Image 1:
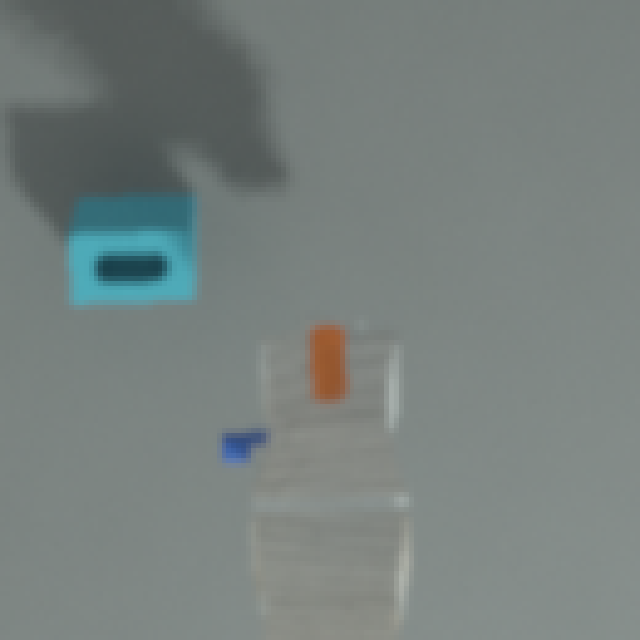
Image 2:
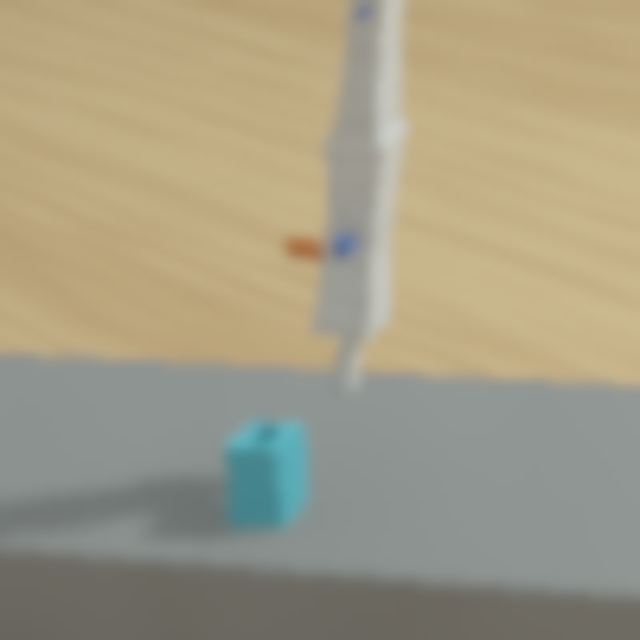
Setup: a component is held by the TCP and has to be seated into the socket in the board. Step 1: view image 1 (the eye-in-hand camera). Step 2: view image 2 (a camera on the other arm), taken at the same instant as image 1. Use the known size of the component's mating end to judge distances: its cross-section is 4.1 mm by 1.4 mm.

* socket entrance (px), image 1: [131, 267]
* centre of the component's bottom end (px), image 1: [329, 320]
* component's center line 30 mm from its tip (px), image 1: [330, 622]
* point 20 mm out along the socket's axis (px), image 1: [107, 408]
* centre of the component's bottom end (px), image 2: [346, 389]
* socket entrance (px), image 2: [265, 434]
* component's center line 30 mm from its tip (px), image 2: [372, 47]
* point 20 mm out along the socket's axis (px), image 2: [254, 200]
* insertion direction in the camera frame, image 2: [0.06, 0.94, 0.33]
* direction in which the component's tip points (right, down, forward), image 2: [-0.03, 0.92, 0.39]
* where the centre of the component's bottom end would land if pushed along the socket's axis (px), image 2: [346, 395]
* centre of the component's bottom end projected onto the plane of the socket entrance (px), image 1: [329, 317]
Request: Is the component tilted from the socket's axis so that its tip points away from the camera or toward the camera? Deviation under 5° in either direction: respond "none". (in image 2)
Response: none
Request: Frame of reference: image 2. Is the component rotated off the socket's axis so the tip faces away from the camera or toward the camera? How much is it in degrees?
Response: away, 3°
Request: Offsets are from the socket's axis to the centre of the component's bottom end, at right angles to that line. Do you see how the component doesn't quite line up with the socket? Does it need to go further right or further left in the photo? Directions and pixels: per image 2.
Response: It needs to go further left.
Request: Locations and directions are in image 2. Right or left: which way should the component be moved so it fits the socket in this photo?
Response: left
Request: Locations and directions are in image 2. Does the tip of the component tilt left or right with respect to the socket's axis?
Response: left
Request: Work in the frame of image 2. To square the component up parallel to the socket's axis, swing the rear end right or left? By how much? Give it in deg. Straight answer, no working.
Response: left, 6°
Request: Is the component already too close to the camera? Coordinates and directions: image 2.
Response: No
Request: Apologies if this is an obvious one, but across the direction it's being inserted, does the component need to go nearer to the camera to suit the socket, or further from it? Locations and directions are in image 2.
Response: nearer
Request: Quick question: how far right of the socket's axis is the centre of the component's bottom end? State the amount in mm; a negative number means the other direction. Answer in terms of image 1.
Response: 12
